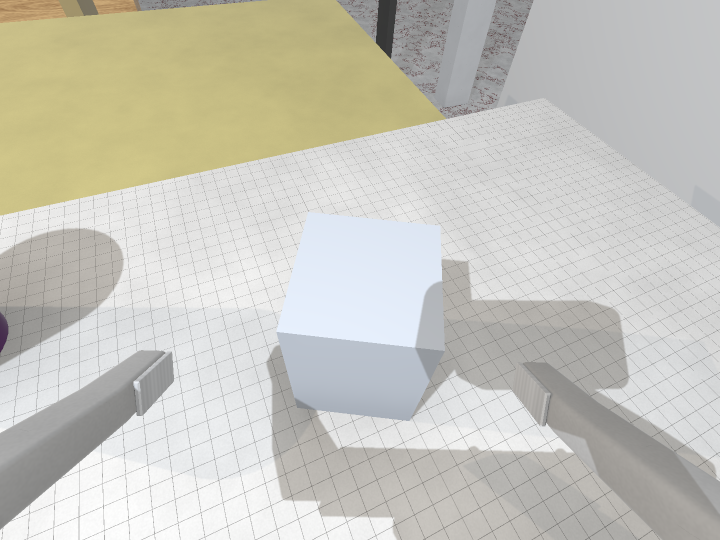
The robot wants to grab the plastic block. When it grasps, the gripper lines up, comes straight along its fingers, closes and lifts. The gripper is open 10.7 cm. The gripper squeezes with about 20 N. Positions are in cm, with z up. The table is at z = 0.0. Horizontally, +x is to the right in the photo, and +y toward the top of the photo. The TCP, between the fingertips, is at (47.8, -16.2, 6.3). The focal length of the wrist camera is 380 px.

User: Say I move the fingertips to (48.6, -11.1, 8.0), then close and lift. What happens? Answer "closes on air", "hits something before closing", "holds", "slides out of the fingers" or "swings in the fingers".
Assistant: closes on air

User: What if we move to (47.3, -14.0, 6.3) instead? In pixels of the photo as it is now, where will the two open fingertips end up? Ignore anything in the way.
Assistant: (177, 306) and (484, 316)

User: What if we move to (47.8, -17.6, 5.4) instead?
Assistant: (170, 419) and (514, 428)

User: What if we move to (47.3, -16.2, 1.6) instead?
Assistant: (201, 412) and (461, 419)

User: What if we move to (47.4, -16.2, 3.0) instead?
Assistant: (192, 401) and (472, 408)

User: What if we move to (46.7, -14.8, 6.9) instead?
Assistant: (143, 317) and (475, 328)

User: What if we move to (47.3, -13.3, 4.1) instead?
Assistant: (202, 318) and (465, 327)

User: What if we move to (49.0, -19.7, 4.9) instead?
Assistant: (195, 502) and (564, 509)
